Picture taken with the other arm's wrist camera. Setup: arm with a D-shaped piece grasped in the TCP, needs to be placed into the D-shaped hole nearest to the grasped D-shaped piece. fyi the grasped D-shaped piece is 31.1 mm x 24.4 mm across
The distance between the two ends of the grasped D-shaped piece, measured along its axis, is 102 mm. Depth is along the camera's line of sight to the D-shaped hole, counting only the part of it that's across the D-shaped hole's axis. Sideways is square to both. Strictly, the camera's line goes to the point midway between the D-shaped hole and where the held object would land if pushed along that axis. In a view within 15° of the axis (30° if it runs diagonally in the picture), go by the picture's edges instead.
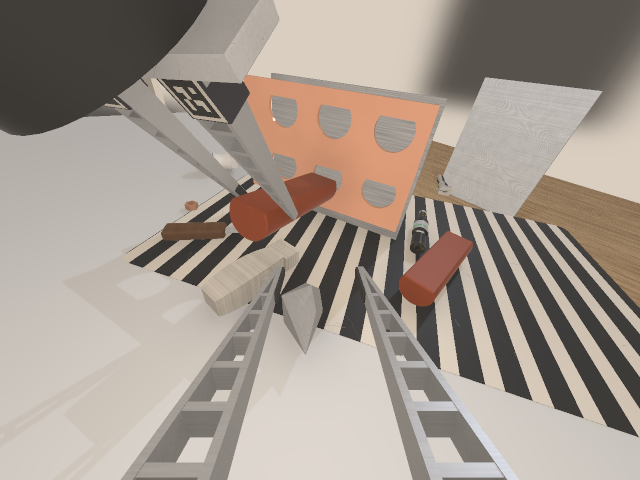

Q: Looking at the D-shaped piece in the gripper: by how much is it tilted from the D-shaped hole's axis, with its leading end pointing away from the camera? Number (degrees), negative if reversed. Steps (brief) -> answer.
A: If it were straight, the D-shaped piece would be seen about 35° from end-on
It's seen about 30° from end-on
Its rear end leans 35 - 30 = 5° towards the camera, so its leading end points away from the camera
So: 5
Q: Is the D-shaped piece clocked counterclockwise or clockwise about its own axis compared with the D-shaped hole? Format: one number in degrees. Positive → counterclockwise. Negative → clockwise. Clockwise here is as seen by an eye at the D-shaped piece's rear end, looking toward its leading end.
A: -3
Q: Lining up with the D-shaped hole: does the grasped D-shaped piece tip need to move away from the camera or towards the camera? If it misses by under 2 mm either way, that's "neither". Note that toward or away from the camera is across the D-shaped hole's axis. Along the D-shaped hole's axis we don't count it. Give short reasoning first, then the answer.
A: Leading end at (322, 185), D-shaped hole at (327, 177)
Gap along the axis ≈ 9.4 mm
Pushed straight in, it lands at (326, 181)
Its miss has a component of 3.3 px away from the camera
Scale that way ≈ 0.86 px/mm
Offset = 3.3 / 0.86 = 3.8 mm
So: Towards
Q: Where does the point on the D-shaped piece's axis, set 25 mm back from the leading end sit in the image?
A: (309, 191)
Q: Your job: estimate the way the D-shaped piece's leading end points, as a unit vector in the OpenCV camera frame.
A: [0.46, -0.39, 0.80]
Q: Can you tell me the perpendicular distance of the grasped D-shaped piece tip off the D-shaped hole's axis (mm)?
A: 4.9
